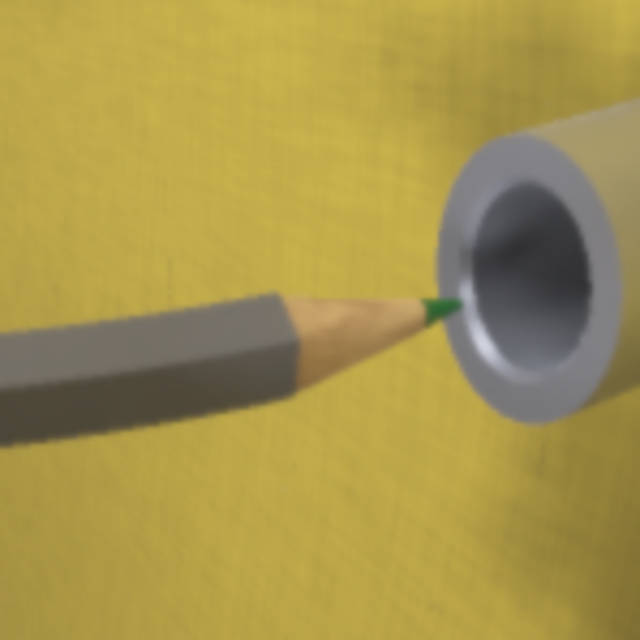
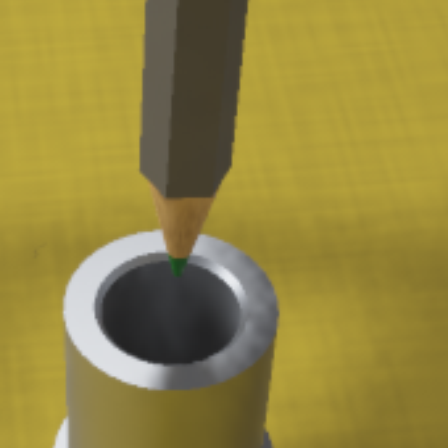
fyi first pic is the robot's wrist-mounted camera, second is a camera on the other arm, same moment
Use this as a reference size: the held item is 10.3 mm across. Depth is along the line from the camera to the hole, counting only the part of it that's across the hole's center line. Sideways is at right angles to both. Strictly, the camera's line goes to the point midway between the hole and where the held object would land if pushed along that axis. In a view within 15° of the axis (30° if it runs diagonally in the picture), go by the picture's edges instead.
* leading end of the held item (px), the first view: (460, 303)
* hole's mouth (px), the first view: (521, 281)
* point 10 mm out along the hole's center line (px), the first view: (428, 308)
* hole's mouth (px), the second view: (171, 306)
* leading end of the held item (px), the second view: (177, 273)
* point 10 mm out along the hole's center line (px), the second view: (173, 250)
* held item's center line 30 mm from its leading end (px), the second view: (191, 86)
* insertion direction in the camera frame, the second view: [0.01, 0.65, 0.76]
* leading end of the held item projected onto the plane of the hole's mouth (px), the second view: (175, 308)
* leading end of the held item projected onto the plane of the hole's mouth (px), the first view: (518, 286)
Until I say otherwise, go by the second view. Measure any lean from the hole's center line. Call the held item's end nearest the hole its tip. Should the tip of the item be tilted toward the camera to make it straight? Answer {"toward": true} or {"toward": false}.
{"toward": true}
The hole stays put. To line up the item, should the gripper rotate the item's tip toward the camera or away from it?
Rotate the tip 2° toward the camera.
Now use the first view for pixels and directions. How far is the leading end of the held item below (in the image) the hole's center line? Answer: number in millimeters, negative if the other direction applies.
+0.3
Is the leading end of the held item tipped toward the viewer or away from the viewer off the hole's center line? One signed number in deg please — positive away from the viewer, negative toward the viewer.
-2
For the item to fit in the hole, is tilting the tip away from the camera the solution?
Yes
